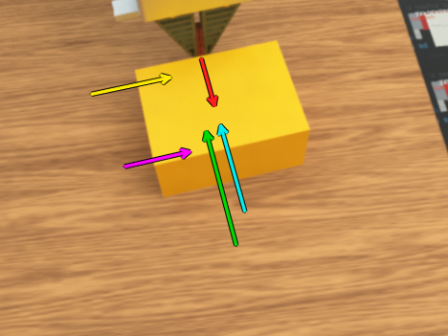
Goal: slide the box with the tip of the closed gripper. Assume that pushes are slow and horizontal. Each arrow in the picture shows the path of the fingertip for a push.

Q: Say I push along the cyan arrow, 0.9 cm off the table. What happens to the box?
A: It slides along with almost no turn.
